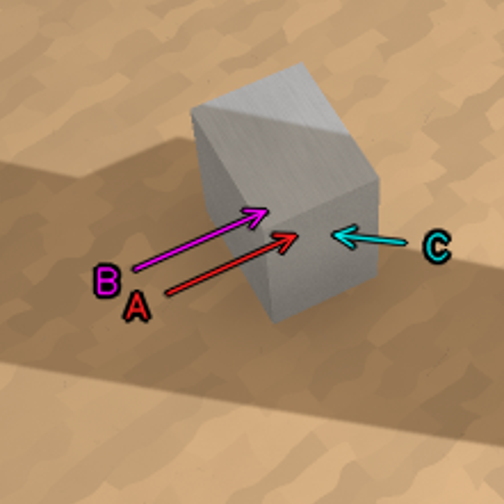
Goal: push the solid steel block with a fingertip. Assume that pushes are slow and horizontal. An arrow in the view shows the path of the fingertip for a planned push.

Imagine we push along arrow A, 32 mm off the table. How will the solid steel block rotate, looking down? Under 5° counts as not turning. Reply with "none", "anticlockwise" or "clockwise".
anticlockwise
